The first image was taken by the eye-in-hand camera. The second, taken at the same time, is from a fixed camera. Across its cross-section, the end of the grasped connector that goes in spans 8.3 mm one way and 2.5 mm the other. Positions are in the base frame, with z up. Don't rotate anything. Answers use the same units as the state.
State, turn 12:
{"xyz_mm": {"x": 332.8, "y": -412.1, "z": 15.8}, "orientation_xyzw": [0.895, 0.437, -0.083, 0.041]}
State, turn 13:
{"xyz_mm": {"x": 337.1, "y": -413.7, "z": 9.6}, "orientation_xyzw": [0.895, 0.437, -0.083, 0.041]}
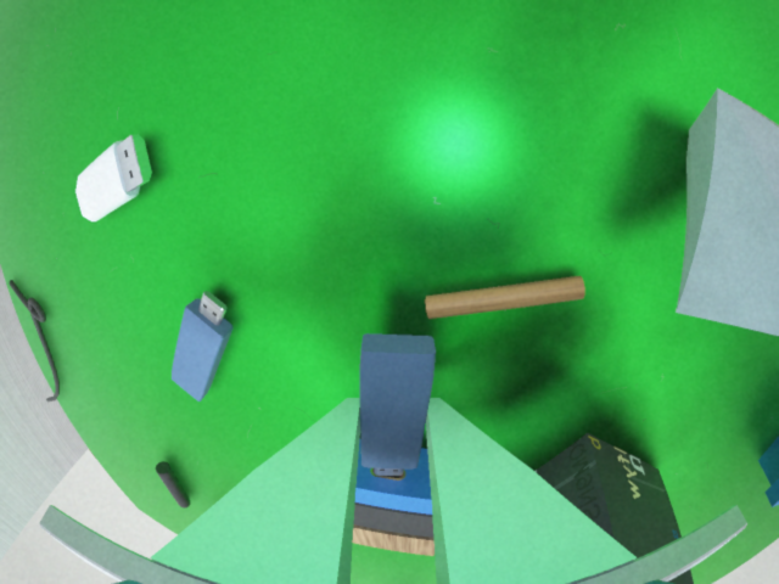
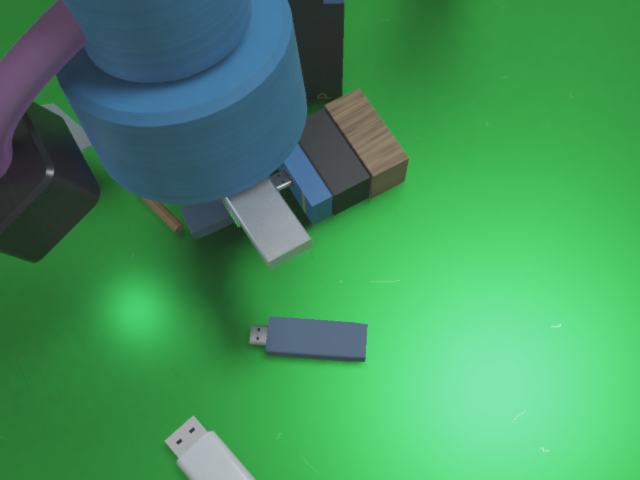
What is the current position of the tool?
{"x": 337.1, "y": -413.7, "z": 9.6}
